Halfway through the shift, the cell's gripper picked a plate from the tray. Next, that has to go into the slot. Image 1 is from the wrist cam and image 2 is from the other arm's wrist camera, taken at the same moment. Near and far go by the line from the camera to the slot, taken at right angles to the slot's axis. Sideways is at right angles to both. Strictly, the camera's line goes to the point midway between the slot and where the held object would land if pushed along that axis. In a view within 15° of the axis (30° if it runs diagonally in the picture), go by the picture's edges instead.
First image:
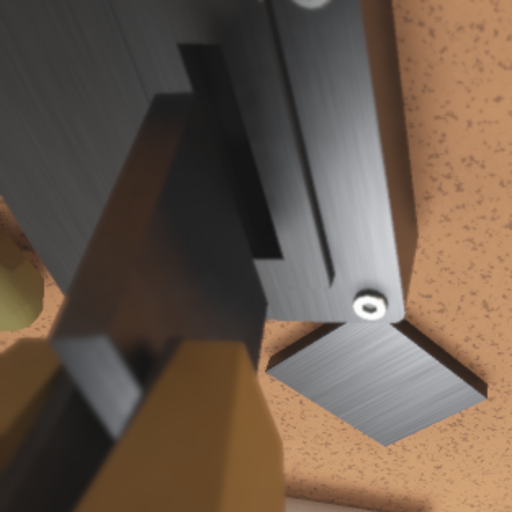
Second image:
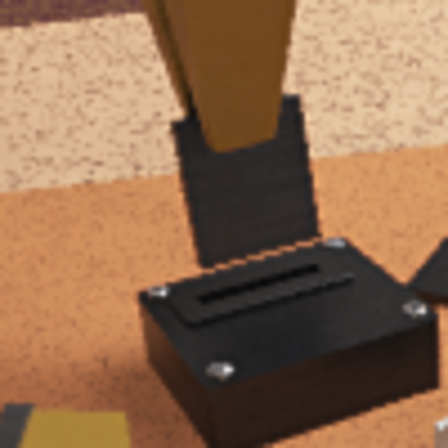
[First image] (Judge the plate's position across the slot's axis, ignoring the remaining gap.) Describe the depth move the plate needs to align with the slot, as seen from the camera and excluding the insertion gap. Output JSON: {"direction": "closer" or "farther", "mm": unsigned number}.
{"direction": "closer", "mm": 1}

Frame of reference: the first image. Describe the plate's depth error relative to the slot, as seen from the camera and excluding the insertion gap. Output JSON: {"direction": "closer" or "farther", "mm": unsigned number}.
{"direction": "farther", "mm": 1}

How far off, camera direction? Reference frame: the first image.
1 mm too far from the camera.

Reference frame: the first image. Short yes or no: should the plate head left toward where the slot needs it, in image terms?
Yes

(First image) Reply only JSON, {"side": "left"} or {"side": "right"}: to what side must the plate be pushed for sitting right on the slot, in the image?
{"side": "left"}

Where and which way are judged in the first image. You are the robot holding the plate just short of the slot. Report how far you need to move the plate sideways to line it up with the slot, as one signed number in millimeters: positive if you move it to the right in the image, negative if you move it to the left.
-1 mm

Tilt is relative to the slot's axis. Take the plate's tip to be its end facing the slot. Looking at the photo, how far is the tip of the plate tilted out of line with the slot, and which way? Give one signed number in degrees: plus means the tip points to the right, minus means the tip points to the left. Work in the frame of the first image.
-7°

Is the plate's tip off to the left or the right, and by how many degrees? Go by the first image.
The left, 7°
